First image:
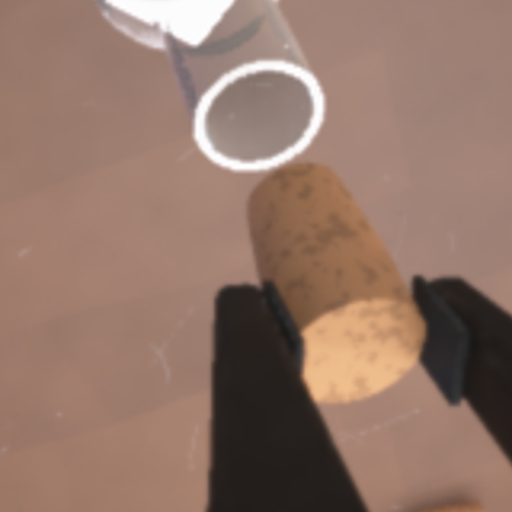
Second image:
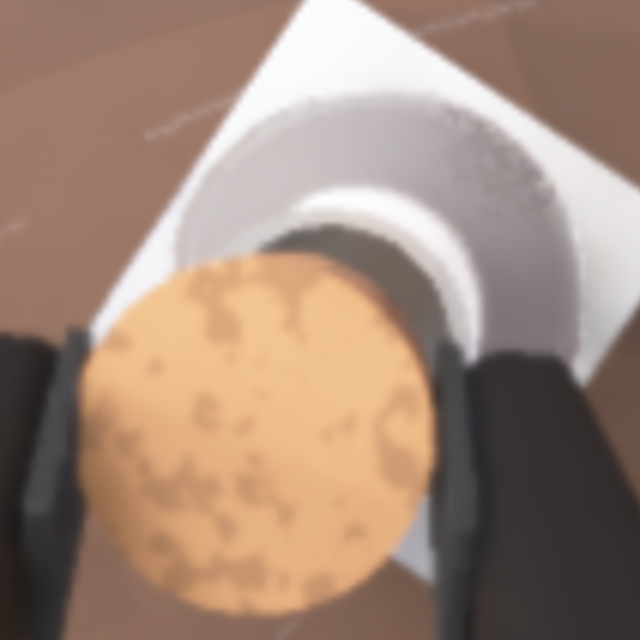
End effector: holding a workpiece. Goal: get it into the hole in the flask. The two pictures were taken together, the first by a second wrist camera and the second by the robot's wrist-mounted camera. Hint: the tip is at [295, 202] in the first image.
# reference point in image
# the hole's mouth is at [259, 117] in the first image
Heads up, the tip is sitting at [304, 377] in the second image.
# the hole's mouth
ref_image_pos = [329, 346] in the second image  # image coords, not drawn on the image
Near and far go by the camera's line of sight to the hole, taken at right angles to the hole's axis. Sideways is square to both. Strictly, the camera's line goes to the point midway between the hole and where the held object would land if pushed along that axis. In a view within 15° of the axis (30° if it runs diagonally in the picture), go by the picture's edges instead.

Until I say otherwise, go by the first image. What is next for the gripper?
It's lined up and straight, so push it straight in.
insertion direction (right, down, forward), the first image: [-0.08, -0.58, 0.81]
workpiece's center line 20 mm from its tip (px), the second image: [274, 412]
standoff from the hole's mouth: 22 mm
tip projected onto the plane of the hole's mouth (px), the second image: [330, 347]
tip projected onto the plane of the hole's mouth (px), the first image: [259, 116]
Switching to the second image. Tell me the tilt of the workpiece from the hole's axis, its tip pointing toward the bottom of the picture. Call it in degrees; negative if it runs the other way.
-0.1
